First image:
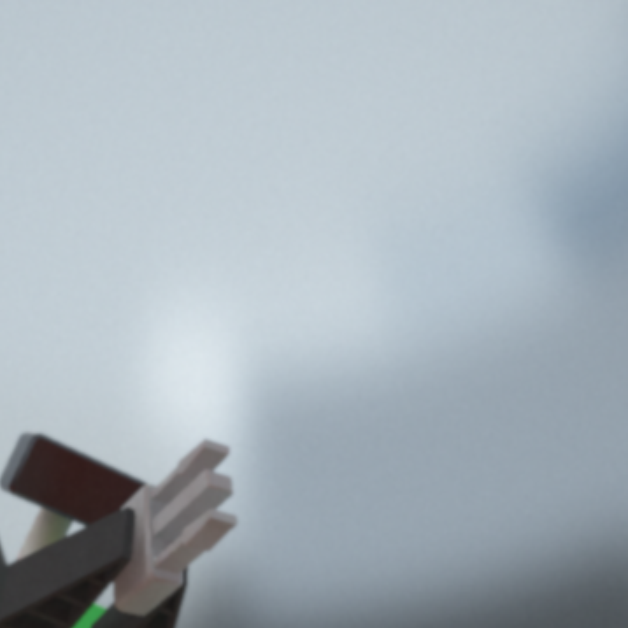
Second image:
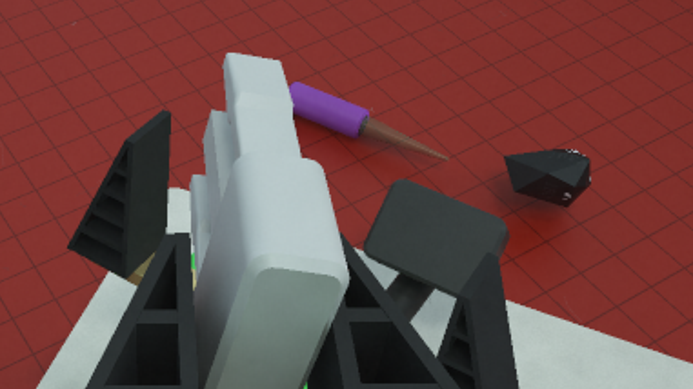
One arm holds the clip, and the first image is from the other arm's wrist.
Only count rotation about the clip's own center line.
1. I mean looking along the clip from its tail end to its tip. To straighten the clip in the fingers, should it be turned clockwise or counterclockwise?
Counterclockwise
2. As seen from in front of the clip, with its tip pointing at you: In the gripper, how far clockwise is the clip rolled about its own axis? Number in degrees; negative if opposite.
-12
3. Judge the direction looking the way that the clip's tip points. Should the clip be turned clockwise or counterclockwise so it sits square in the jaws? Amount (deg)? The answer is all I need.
12° counterclockwise
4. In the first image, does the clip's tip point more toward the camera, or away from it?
Toward
